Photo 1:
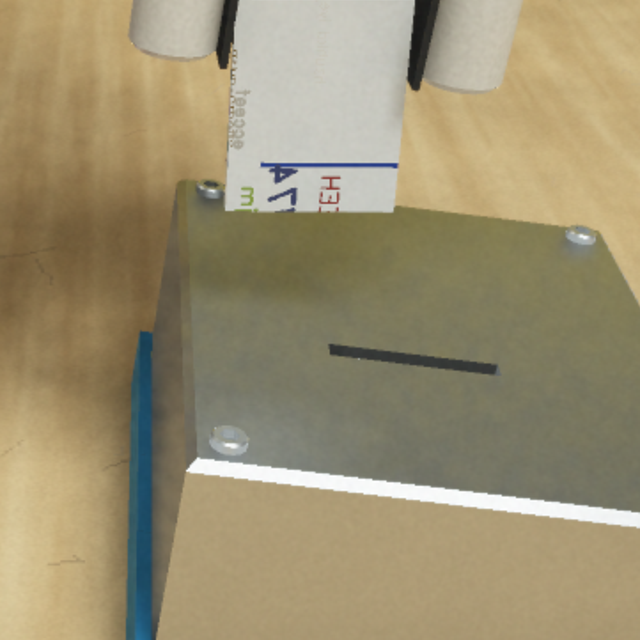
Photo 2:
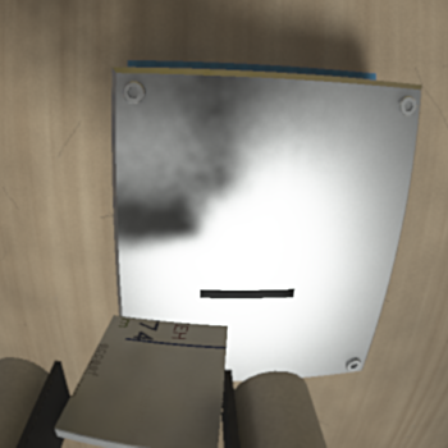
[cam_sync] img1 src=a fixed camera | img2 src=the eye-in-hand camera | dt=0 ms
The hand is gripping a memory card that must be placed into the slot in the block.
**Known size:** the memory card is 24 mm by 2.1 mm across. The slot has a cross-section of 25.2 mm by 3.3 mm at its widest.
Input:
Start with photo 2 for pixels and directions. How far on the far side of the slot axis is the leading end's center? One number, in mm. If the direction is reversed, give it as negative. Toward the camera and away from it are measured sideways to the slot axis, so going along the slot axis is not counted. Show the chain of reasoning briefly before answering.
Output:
Photo 2: leading end at (169, 324), slot at (247, 294)
Photo 1: leading end at (308, 209), slot at (414, 359)
Let g be the gap along the axis, d the offset away from photo 2's camera, and s the offset to the right in photo 2
s ≈ -18.2 mm
In photo 2 it looks 3.2 mm out along the axis: 0.56 g + 0.82 d + 0.13 s = 3.2
In photo 1 it looks 17.3 mm out along the axis: 0.88 g - 0.44 d + 0.17 s = 17.3
Solving: g = 19.8 mm, d = -6.7 mm
=> -6.7
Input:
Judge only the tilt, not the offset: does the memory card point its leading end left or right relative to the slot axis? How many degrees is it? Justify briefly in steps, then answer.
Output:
Leading end at (169, 324)
30 mm back along its center line: (135, 439)
If it were straight, that would be at (158, 441)
The difference has a component of 23.0 px left
At about 6.78 px/mm, that's 23.0 / 6.78 = 3.4 mm
Its rear end leans asin(3.4 / 30) = 7° that way, so its leading end points right
=> Right, 7°
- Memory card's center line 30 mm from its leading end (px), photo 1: (323, 9)
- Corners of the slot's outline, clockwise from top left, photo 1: (328, 343), (497, 364), (501, 376), (330, 354)
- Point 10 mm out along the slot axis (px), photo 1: (429, 300)
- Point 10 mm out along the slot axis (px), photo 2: (252, 316)
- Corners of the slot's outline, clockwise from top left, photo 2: (199, 288), (295, 288), (293, 298), (198, 298)
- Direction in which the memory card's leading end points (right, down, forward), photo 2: [0.11, -0.19, 0.98]
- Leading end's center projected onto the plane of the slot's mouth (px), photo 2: (174, 277)
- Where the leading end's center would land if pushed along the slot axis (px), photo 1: (284, 327)
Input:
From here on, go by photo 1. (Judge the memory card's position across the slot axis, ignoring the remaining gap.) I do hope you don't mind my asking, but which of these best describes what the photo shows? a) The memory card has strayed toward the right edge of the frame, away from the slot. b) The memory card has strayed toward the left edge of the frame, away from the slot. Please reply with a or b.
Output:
b
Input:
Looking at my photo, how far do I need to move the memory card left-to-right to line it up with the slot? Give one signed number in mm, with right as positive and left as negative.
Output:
+19.4 mm
